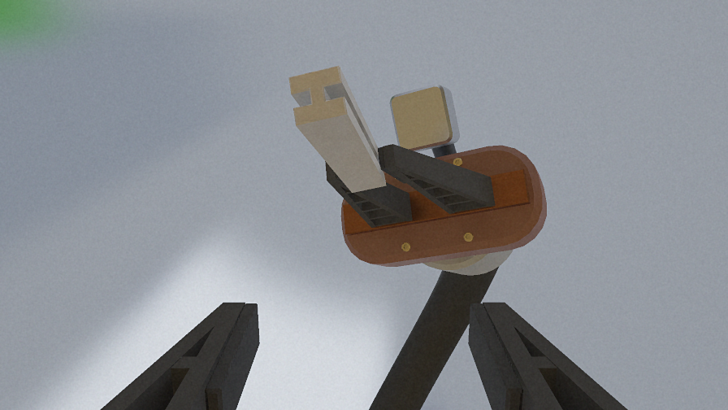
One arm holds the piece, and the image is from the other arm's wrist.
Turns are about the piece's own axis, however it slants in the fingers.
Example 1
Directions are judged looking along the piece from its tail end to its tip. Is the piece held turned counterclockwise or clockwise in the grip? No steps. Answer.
clockwise
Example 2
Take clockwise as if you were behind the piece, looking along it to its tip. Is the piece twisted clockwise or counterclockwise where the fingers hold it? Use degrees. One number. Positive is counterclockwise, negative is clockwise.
-4
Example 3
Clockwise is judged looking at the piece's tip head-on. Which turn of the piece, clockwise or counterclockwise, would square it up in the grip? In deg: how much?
4° clockwise
